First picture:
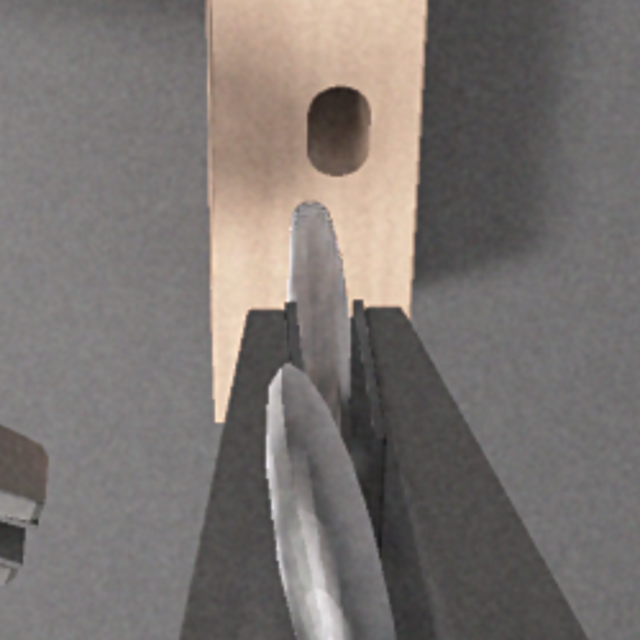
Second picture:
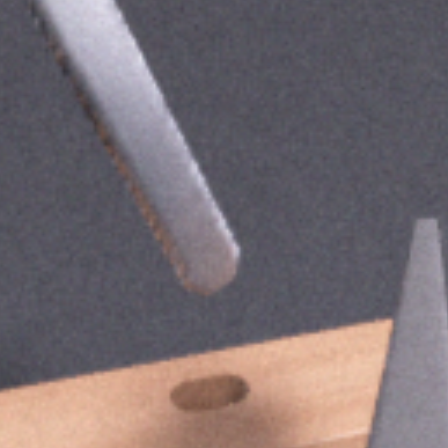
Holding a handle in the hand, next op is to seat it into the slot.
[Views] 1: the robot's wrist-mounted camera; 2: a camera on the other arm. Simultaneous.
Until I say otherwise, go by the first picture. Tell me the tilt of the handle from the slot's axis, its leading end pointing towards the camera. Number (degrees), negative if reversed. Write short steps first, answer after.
Leading end at (316, 237)
50 mm back along its center line: (320, 308)
If it were straight, that would be at (346, 459)
The difference has a component of 133.6 px nearer to the camera
At about 7.0 px/mm, that's 133.6 / 7.0 = 19.1 mm
Its tail end leans asin(19.1 / 50) = 22° that way, so its leading end points further from the camera
=> -22
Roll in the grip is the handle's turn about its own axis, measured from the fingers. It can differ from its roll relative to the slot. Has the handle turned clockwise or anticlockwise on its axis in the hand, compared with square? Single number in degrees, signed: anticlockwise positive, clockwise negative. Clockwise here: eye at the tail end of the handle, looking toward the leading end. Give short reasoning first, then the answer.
Across its leading end, its midline runs from (304, 240) to (328, 234)
Square in the fingers, that would run from (304, 237) to (328, 237)
So it's rolled about 14° anticlockwise
=> 14
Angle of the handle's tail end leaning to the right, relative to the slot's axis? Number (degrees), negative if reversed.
0
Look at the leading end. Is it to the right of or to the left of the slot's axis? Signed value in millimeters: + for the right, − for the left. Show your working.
Leading end at (316, 237), slot at (338, 131)
Gap along the axis ≈ 30.6 mm
Pushed straight in, it lands at (302, 134)
Its miss has a component of 35.9 px to the left
Scale that way ≈ 6.5 px/mm
Offset = 35.9 / 6.5 = 5.5 mm
=> -5.5
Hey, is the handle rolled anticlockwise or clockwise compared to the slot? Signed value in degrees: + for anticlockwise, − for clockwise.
15
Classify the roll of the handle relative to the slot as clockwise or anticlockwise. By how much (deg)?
Anticlockwise, 15°
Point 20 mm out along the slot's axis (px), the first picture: (349, 197)
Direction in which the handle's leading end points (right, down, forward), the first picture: [0.05, -0.17, 0.98]
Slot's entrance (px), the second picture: (210, 392)
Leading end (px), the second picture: (218, 281)
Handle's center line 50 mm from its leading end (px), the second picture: (102, 64)
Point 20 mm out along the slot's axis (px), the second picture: (209, 311)
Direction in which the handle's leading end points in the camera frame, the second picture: [0.25, 0.72, 0.65]
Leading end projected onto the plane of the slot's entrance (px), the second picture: (218, 410)
